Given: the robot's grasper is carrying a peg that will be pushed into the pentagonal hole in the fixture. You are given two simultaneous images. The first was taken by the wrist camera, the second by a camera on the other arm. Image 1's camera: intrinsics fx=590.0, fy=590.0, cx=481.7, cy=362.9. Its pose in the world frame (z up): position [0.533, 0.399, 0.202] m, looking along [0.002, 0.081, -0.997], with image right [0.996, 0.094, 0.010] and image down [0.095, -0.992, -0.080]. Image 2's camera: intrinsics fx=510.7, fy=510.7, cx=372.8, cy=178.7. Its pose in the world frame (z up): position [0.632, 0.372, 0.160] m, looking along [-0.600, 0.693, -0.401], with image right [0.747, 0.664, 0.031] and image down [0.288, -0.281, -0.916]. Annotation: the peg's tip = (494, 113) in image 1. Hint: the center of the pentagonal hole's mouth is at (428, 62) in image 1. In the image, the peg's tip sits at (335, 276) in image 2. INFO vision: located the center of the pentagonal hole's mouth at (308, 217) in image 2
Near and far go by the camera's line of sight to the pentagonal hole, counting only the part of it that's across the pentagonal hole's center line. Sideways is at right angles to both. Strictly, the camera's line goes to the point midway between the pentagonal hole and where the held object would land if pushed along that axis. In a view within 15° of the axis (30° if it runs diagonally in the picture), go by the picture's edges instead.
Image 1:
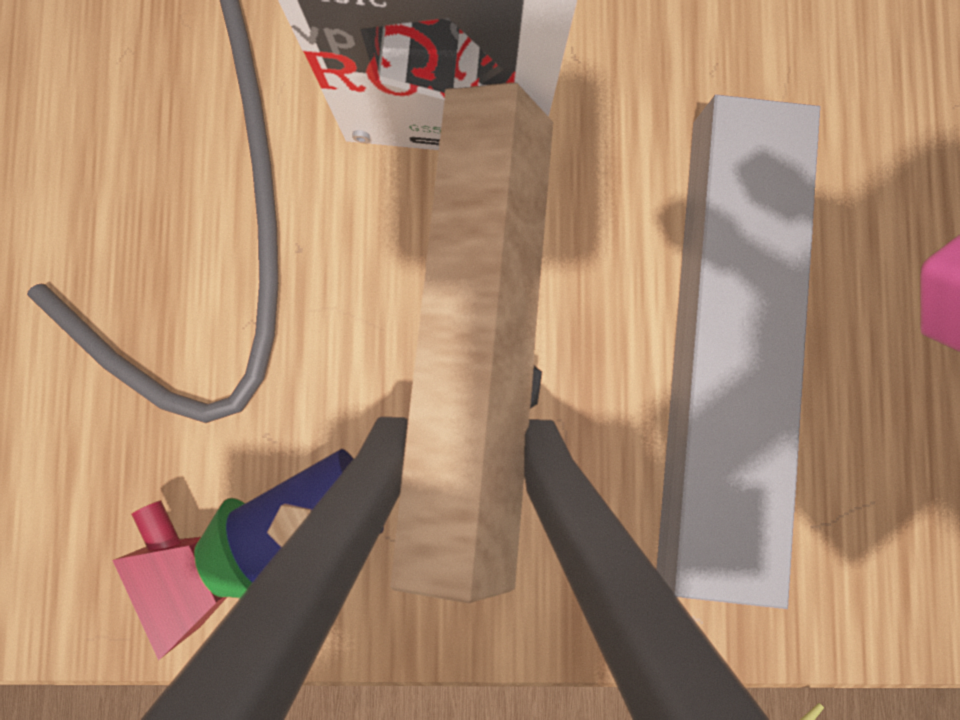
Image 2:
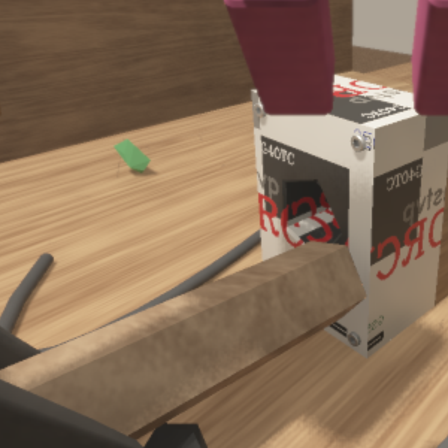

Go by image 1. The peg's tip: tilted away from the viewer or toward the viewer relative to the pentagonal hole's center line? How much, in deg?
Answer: 4 degrees away

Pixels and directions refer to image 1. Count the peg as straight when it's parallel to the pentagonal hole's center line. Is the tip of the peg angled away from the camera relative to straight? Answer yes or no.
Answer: yes

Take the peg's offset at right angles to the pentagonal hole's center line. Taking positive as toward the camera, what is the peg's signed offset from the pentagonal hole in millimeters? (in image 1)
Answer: -15 mm

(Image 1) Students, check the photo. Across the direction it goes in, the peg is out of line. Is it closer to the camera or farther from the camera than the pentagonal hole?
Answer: Farther

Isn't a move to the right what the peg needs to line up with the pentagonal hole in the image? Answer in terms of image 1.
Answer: No

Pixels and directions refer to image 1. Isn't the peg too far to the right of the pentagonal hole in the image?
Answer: Yes

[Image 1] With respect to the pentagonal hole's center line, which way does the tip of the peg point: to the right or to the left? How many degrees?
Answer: 0 degrees

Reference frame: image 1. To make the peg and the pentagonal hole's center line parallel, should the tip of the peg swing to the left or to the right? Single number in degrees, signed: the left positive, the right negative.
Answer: 0

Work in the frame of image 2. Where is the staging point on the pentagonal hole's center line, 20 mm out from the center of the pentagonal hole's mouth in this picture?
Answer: (259, 238)

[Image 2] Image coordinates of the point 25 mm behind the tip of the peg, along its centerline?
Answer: (276, 306)

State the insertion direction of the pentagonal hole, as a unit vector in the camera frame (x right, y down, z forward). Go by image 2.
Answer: [0.66, -0.28, 0.69]

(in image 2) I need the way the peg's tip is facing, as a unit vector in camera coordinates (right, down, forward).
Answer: [0.66, -0.22, 0.72]

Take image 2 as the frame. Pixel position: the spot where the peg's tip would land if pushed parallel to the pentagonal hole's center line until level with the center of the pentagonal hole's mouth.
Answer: (339, 274)

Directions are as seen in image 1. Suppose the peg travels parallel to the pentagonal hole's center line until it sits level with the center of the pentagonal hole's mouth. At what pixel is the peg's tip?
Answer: (495, 106)
